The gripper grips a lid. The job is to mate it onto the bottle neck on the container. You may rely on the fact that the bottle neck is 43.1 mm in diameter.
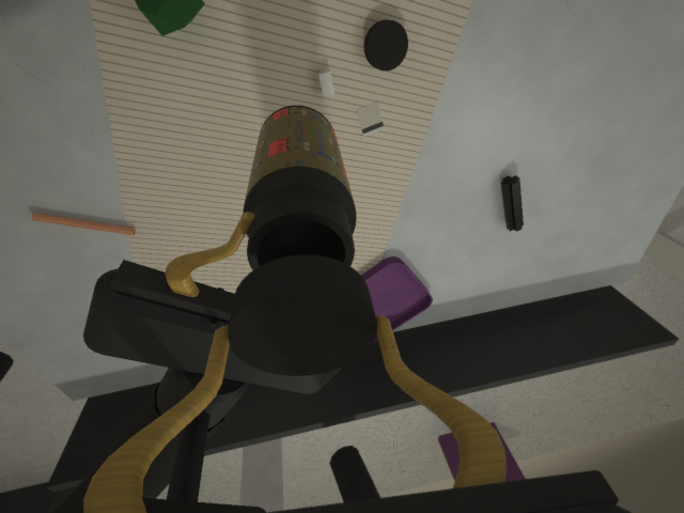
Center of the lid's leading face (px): (303,305)
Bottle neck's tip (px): (302,256)
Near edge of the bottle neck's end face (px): (300,213)
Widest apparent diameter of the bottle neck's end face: 104 px
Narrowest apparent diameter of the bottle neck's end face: 79 px
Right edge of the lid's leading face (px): (369,301)
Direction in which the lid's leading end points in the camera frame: [-0.12, -0.65, 0.75]
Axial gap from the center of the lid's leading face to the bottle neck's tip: 23 mm
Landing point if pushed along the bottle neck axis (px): (302,262)
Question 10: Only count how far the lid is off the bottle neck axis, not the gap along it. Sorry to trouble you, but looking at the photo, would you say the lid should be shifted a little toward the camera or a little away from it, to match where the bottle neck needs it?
toward
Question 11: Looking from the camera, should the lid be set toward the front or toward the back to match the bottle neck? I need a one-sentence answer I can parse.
It should be set toward the front.
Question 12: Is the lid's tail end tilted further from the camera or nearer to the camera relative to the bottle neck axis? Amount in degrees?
0°
